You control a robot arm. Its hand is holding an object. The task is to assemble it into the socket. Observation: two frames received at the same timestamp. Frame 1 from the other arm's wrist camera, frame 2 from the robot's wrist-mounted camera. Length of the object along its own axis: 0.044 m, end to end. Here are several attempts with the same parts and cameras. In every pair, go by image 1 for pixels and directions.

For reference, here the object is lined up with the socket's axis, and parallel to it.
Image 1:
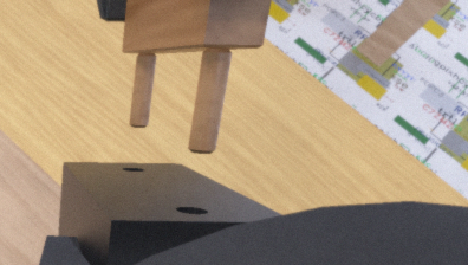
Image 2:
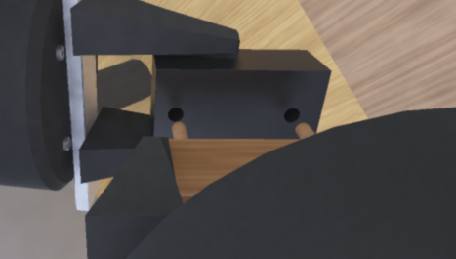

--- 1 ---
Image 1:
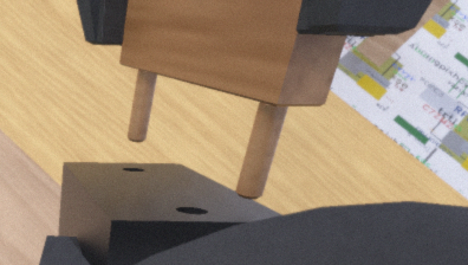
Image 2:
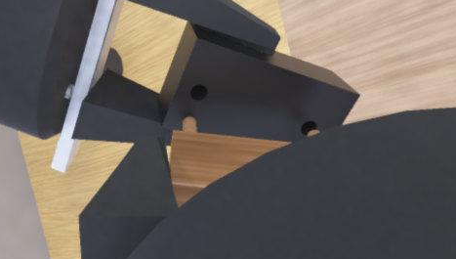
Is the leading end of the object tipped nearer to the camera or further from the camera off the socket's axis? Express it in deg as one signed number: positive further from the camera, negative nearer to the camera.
5

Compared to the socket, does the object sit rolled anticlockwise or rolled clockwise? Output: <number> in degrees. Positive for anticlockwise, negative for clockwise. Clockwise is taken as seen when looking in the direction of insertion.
15

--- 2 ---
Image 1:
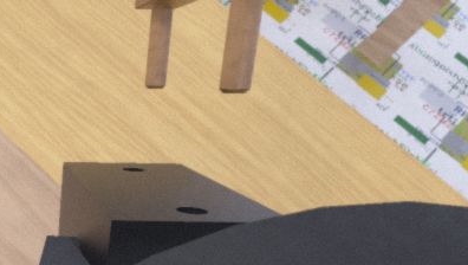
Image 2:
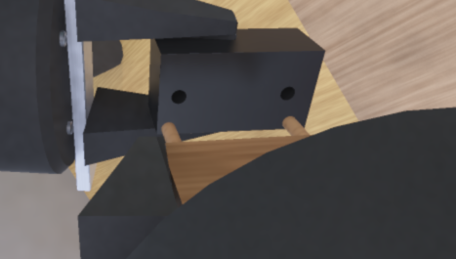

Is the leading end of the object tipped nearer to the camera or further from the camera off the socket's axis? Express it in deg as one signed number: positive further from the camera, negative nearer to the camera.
-1

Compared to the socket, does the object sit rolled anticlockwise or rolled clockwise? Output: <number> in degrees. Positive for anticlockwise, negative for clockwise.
0
